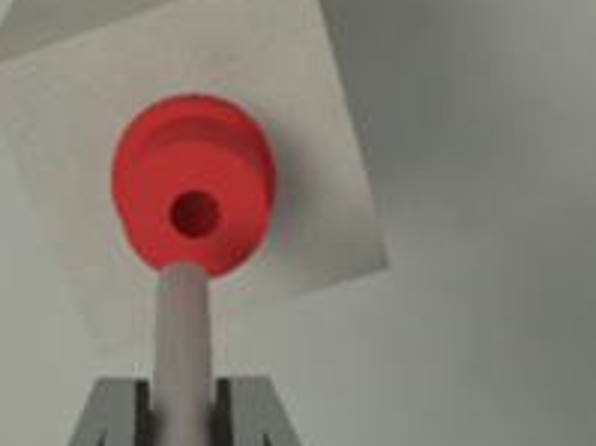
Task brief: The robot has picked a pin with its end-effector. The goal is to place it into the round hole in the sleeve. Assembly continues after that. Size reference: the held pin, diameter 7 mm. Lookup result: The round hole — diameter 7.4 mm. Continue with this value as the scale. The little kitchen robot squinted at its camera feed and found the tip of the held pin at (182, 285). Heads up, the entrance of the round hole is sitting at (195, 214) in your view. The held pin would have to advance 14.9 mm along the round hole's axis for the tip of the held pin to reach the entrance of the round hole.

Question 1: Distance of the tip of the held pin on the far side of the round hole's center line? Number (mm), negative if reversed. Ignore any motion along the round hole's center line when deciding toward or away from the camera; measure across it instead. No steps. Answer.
4.1
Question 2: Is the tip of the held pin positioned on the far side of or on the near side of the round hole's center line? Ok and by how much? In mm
far side, 4.1 mm
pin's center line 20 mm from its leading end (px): (183, 355)
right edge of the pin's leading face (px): (208, 284)
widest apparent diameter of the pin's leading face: 52 px
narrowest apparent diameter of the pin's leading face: 47 px
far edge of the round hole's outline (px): (195, 239)
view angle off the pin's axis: 24.7 deg
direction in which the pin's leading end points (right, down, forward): [-0.02, -0.52, 0.85]
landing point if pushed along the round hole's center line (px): (181, 242)
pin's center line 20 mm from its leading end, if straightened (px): (183, 355)
